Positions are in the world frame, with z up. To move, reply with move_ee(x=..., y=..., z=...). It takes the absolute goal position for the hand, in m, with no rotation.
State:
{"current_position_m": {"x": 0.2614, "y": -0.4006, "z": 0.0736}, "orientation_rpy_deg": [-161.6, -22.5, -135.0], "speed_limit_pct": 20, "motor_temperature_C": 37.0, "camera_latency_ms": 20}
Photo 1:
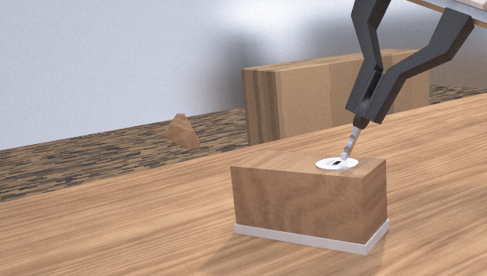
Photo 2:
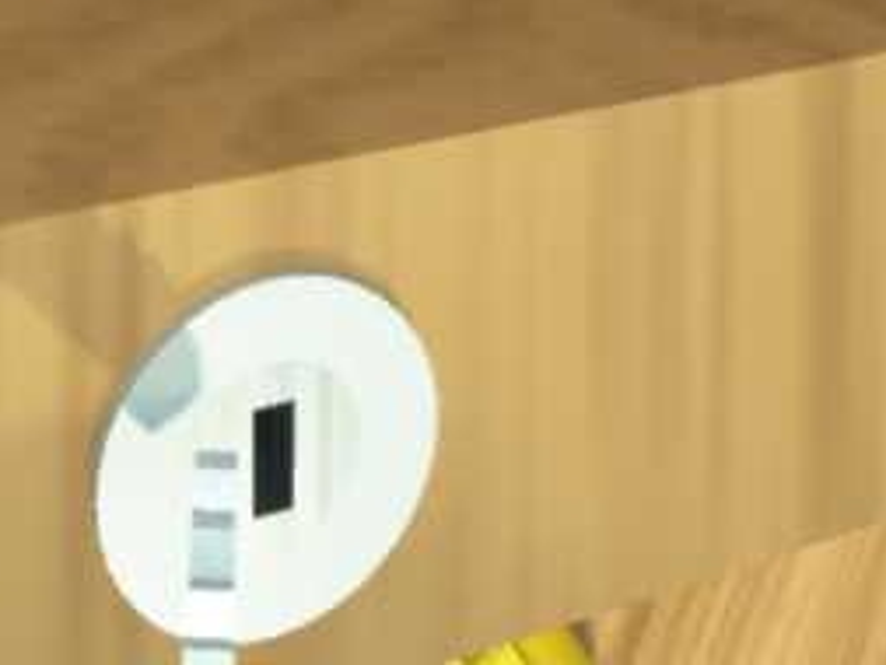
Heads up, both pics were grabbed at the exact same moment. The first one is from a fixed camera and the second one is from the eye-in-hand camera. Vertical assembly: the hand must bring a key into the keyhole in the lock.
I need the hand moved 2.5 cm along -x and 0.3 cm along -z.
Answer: move_ee(x=0.2364, y=-0.4006, z=0.0706)
